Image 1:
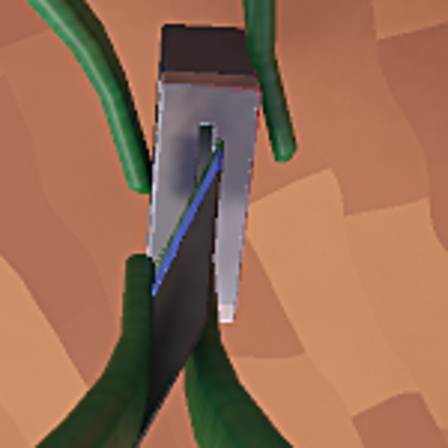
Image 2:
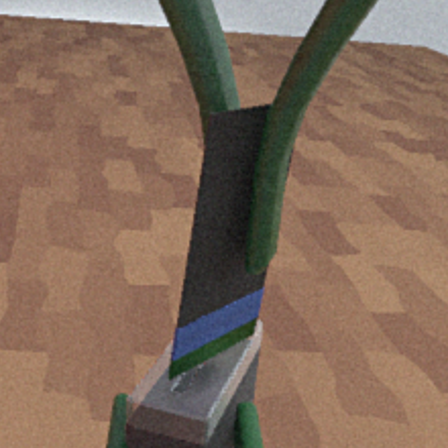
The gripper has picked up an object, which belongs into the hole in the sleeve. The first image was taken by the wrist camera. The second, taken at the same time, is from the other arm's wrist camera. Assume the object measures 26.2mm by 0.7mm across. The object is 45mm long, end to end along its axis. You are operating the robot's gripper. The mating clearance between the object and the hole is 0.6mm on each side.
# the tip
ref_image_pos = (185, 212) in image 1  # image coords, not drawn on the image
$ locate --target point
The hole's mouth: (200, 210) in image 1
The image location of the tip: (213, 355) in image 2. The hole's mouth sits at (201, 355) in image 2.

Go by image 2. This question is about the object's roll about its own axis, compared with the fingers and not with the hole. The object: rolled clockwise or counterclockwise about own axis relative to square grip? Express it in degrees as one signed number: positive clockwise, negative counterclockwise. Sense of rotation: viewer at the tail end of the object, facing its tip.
19
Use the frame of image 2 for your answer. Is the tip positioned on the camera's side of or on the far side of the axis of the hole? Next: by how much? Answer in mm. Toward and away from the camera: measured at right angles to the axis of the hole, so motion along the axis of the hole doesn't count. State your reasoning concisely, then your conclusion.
Image 2: tip at (213, 355), hole at (201, 355)
Image 1: tip at (185, 212), hole at (200, 210)
Let g be the gap along the axis, d the offset away from image 2's camera, and s the offset to the right in image 2
s ≈ 2.1 mm
In image 2 it looks 0.3 mm out along the axis: 0.88 g + 0.48 d = 0.3
In image 1 it looks 0.1 mm out along the axis: 0.49 g + 0.87 d + 0.1 s = 0.1
Solving: g = 0.6 mm, d = -0.5 mm
So: Camera's side, 0.5 mm
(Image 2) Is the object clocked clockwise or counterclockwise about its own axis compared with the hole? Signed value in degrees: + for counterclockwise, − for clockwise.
-19
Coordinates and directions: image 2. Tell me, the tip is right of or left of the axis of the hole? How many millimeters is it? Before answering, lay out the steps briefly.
Tip at (213, 355), hole at (201, 355)
Gap along the axis ≈ 0.5 mm
Pushed straight in, it lands at (213, 357)
Its miss has a component of 11.7 px right
Scale that way ≈ 5.5 px/mm
Offset = 11.7 / 5.5 = 2.1 mm
So: Right, 2.1 mm
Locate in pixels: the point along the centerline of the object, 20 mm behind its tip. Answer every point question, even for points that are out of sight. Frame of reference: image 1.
(175, 285)
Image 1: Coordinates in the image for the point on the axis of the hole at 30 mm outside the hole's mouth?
(207, 328)
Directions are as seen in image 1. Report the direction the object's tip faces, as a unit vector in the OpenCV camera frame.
[0.15, -0.43, 0.89]
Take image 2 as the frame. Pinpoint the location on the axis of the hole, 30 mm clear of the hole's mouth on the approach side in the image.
(215, 198)
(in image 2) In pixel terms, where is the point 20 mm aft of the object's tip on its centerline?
(232, 254)
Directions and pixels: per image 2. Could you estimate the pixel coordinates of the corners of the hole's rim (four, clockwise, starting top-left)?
(217, 324), (227, 326), (182, 392), (172, 389)
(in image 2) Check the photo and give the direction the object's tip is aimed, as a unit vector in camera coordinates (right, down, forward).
[-0.09, 0.89, 0.46]
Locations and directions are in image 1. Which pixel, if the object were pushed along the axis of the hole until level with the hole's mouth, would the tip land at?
(185, 210)
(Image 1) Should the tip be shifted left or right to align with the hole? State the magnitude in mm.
Right, 2.2 mm
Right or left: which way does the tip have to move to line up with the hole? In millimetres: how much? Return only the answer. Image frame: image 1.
Right, 2.2 mm
